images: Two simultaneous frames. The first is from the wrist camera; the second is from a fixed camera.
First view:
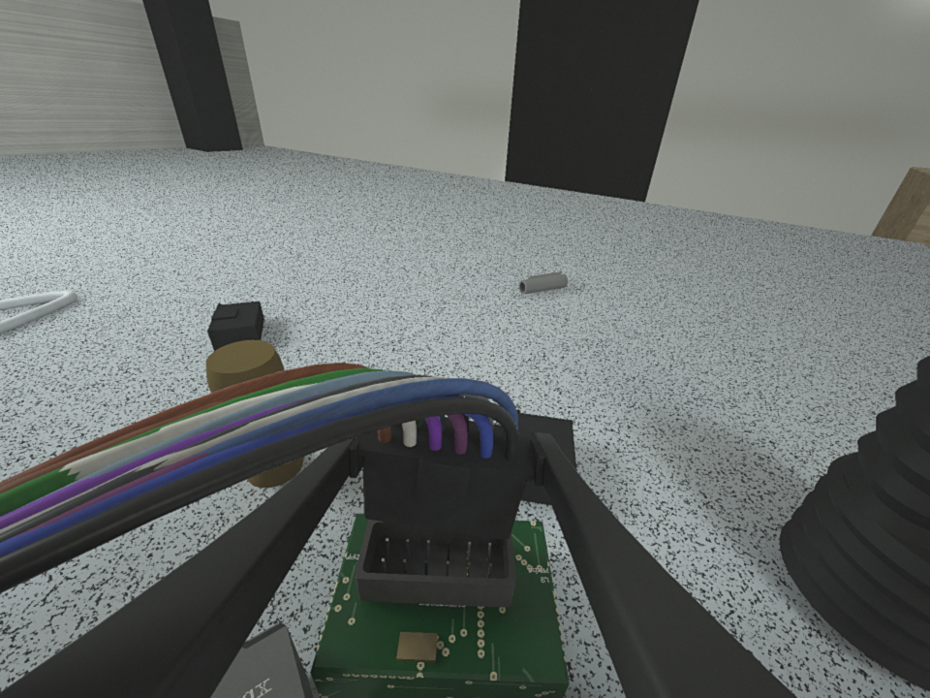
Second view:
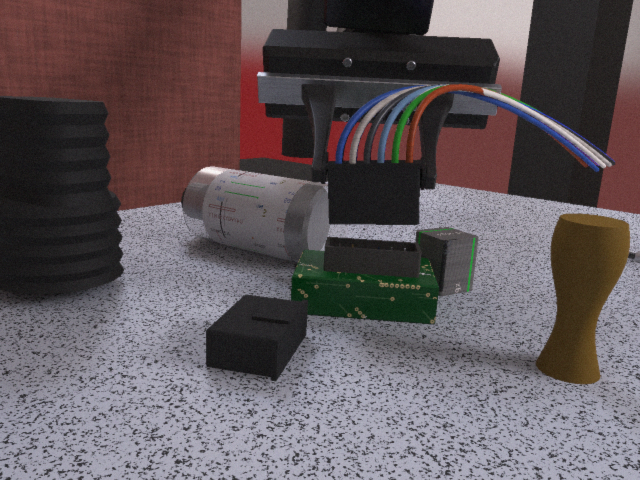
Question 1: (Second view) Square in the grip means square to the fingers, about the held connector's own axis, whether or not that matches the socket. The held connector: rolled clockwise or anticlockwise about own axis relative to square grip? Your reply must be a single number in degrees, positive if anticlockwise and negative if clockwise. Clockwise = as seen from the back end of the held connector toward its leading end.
-4

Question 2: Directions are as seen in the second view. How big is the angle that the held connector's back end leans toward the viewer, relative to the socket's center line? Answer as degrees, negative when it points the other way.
0

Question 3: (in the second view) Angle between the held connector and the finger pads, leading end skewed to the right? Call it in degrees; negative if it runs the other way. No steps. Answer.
5

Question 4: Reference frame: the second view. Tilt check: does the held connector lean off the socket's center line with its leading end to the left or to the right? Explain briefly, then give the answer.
Leading end at [374, 221]
20 mm back along its center line: [374, 176]
If it were straight, that would be at [377, 176]
The difference has a component of 3.7 px to the left
At about 2.32 px/mm, that's 3.7 / 2.32 = 1.6 mm
Its back end leans asin(1.6 / 20) = 5° that way, so its leading end points to the right
Answer: right

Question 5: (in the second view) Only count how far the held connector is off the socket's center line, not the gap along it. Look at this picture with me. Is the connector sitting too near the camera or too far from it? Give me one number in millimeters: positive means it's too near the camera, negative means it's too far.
+5.0 mm

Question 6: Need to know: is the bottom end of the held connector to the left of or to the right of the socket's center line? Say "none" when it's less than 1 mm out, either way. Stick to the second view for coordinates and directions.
none

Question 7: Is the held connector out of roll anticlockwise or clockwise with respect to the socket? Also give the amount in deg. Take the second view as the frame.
clockwise, 4 deg

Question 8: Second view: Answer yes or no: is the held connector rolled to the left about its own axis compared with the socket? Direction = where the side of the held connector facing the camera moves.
yes
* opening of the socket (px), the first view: [437, 548]
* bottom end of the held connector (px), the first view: [440, 506]
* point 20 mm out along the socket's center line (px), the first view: [438, 503]
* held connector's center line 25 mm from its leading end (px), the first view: [448, 441]
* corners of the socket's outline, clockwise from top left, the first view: [373, 521], [505, 527], [509, 579], [361, 572]
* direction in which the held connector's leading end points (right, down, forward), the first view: [-0.12, 0.84, 0.53]
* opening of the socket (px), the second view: [372, 244]
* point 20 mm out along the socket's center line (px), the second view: [375, 201]
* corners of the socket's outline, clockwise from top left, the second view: [330, 237], [415, 243], [417, 251], [328, 245]
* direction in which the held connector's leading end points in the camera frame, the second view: [0.03, 0.97, 0.25]
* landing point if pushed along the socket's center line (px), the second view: [372, 247]
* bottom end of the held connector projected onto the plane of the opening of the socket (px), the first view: [439, 532]

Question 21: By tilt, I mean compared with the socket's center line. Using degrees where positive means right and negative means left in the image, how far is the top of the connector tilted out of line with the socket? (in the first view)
4°

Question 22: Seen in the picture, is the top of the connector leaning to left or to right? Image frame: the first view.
right
